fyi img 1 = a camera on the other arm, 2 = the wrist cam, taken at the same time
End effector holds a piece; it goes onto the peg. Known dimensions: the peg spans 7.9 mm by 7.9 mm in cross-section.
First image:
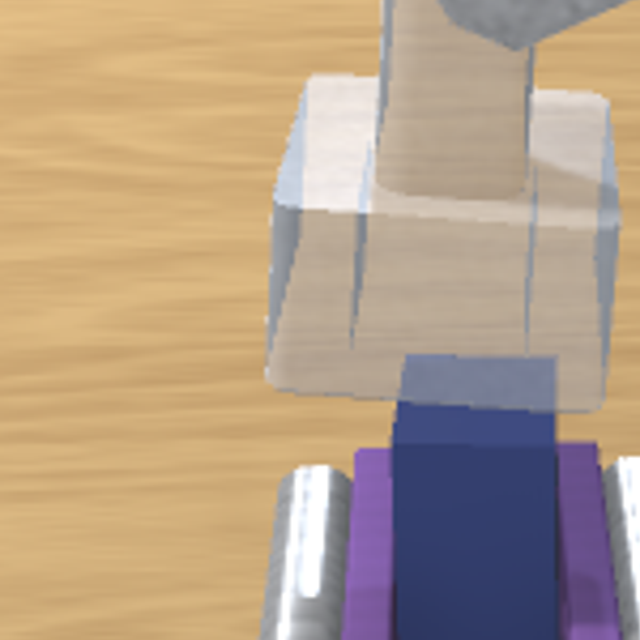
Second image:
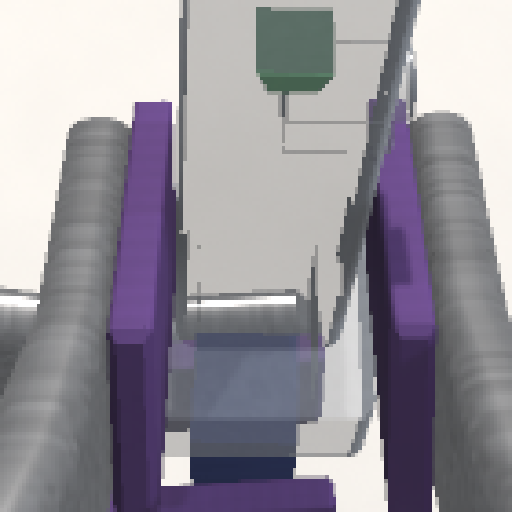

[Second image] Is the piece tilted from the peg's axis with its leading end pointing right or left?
left
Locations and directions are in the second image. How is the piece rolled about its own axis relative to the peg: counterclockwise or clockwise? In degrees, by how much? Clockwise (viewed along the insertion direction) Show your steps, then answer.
Across its leading end, its midline runs from x=146, y=340 to x=359, y=341
Matched to the peg, that would run from x=146, y=337 to x=359, y=344
So it's rolled about 2° counterclockwise
Answer: counterclockwise, 2°
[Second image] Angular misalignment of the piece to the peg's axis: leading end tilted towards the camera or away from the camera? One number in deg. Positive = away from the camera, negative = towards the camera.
5
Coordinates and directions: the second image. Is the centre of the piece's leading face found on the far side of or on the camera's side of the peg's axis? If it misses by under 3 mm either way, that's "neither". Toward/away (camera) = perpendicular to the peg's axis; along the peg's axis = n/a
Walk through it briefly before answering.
The second image: leading end at x=253, y=340, peg at x=245, y=386
The first image: leading end at x=440, y=320, peg at x=476, y=398
Let g be the gap along the axis, d the offset away from the second image's camera, and s the offset to the right in the second image
s ≈ 0.5 mm
In the second image it looks 3.0 mm out along the axis: 0.36 g + 0.93 d = 3.0
In the first image it looks 3.7 mm out along the axis: 0.84 g + 0.04 d + 0.54 s = 3.7
Solving: g = 4.0 mm, d = 1.7 mm
Answer: neither
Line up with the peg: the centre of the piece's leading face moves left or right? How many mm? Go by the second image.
left, 0.5 mm
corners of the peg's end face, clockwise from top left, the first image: x=405, y=354, x=556, y=356, x=553, y=445, x=390, y=443
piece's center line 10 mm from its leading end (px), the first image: x=453, y=134
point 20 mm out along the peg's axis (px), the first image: x=466, y=25
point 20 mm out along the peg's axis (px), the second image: x=248, y=265
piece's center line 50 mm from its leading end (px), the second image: x=293, y=19
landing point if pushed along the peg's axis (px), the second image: x=252, y=363
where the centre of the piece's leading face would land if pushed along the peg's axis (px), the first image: x=443, y=392
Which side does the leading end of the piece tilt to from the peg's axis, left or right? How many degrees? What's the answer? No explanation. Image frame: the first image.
left, 5°
